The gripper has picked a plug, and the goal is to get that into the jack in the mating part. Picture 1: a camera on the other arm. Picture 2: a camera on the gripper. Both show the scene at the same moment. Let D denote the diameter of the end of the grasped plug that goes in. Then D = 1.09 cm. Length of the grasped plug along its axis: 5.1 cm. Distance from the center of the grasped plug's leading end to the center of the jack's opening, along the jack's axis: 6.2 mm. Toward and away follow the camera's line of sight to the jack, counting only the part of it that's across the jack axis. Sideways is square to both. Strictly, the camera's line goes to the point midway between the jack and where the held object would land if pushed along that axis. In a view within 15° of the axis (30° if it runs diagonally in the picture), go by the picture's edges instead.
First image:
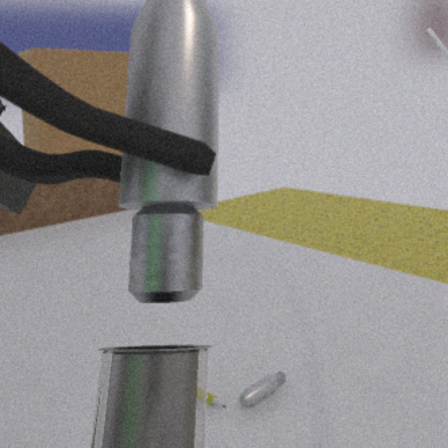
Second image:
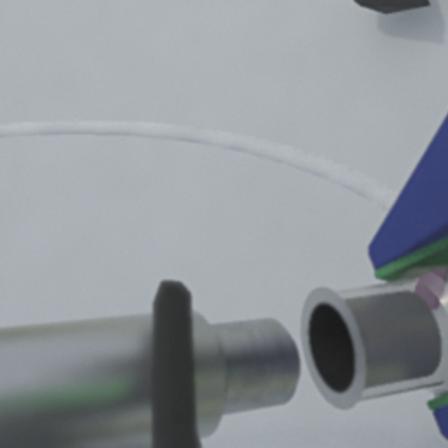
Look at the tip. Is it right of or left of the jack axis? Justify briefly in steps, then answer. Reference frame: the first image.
Tip at [165, 300], jack at [156, 347]
Gap along the axis ≈ 6.2 mm
Pushed straight in, it lands at [161, 346]
Its miss has a component of 4.9 px right
Scale that way ≈ 7.22 px/mm
Offset = 4.9 / 7.22 = 0.7 mm
Answer: right
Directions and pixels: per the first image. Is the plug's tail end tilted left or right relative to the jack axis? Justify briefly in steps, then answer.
Tip at [165, 300]
30 mm back along its center line: [173, 109]
If it were straight, that would be at [179, 117]
The difference has a component of 6.7 px left
At about 5.98 px/mm, that's 6.7 / 5.98 = 1.1 mm
Its tail end leans asin(1.1 / 30) = 2° that way, so its tip points right
Answer: left
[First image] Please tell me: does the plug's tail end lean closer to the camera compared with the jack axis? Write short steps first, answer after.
If it were straight, the plug would be seen about 92° from end-on
It's seen about 86° from end-on
Its tail end leans 92 - 86 = 6° closer to the camera, so its tip points farther from the camera
Answer: yes
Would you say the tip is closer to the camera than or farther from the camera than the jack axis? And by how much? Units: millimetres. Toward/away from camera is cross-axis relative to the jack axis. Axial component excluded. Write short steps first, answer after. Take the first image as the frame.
The first image: tip at [165, 300], jack at [156, 347]
The second image: tip at [283, 359], jack at [331, 346]
Let g be the gap along the axis, d the offset away from the first image's camera, and s the offset to the right in the first image
s ≈ 0.7 mm
In the first image it looks 6.3 mm out along the axis: 1.0 g + 0.04 d = 6.3
In the second image it looks 0.5 mm across the axis (down is positive): 0.47 d - 0.88 s = 0.5
Solving: g = 6.2 mm, d = 2.4 mm
Answer: farther, 2.4 mm
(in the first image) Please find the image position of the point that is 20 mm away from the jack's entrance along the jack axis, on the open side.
[168, 206]
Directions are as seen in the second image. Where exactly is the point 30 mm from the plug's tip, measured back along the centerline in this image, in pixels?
[76, 388]
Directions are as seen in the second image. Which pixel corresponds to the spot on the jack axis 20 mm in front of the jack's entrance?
[197, 369]
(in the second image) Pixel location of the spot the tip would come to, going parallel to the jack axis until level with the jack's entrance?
[322, 352]
